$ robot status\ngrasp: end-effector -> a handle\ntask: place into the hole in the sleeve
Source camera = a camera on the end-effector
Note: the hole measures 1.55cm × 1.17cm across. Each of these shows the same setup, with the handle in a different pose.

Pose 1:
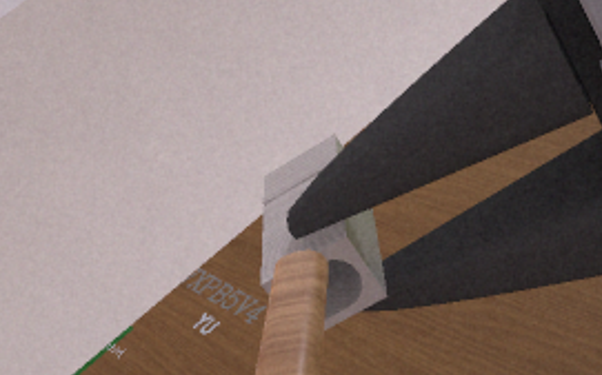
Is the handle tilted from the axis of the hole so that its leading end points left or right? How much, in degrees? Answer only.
3.5 deg right

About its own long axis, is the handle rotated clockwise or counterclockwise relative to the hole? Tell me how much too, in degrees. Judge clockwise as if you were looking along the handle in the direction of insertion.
20.0 deg clockwise

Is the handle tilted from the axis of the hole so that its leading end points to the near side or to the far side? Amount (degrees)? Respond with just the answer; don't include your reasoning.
5.7 deg to the far side

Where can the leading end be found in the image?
[302, 260]

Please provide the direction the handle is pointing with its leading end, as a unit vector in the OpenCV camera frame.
[0.06, -0.45, 0.89]

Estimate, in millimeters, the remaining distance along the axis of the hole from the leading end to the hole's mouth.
5.0 mm

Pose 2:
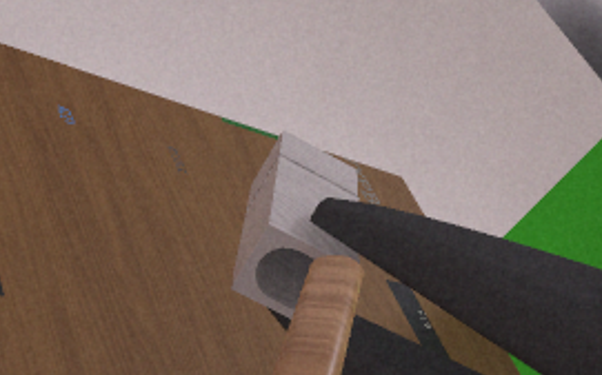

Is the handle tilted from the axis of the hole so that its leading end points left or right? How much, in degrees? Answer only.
6.1 deg right

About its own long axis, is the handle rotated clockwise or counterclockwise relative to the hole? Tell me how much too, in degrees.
28.2 deg counterclockwise

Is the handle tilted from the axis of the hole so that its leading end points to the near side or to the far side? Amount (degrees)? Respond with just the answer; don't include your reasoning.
3.8 deg to the far side

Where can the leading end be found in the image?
[338, 264]

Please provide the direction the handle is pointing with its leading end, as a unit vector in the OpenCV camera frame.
[0.14, -0.43, 0.89]

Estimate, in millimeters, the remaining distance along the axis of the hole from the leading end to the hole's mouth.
1.8 mm

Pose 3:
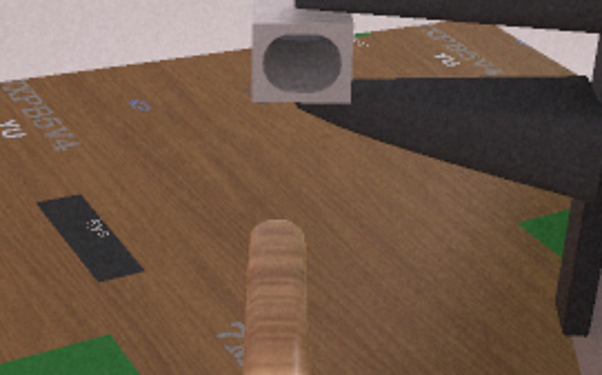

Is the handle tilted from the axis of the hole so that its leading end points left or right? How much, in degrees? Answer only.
0.0 deg

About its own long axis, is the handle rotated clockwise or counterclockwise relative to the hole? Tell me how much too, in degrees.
0.0 deg

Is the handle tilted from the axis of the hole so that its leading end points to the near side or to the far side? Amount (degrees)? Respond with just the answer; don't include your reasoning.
0.0 deg

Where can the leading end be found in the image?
[277, 228]

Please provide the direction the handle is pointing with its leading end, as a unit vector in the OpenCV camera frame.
[-0.01, -0.53, 0.85]

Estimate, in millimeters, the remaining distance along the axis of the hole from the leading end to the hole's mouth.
26.8 mm

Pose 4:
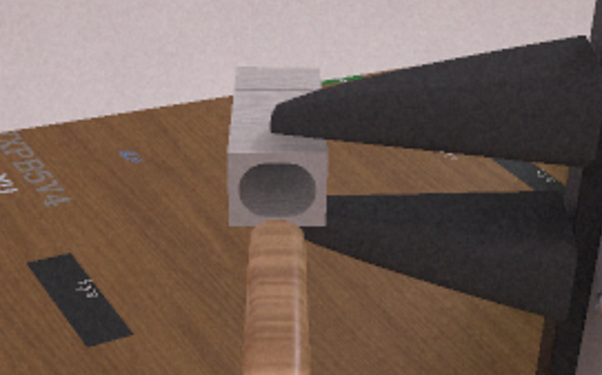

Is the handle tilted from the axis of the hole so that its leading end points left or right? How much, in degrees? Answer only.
0.0 deg

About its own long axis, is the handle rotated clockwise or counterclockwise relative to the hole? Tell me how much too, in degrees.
0.0 deg

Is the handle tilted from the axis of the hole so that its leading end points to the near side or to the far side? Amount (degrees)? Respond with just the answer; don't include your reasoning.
0.0 deg

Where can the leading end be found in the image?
[277, 228]

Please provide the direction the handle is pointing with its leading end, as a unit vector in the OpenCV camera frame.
[-0.01, -0.53, 0.85]

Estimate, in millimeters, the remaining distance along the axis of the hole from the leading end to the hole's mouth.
17.1 mm

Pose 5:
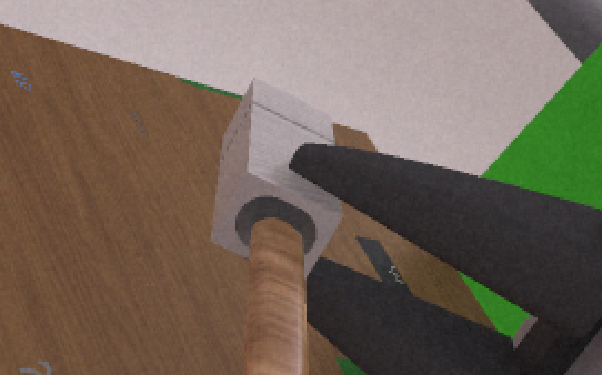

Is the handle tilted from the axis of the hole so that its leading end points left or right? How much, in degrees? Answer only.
0.0 deg

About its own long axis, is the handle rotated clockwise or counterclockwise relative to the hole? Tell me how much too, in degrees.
0.0 deg

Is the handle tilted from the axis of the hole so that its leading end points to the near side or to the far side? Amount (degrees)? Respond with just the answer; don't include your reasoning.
0.2 deg to the near side

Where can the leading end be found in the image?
[277, 228]

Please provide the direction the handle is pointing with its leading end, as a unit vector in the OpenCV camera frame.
[-0.01, -0.53, 0.85]

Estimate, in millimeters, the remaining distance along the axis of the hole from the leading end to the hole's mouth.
0.2 mm
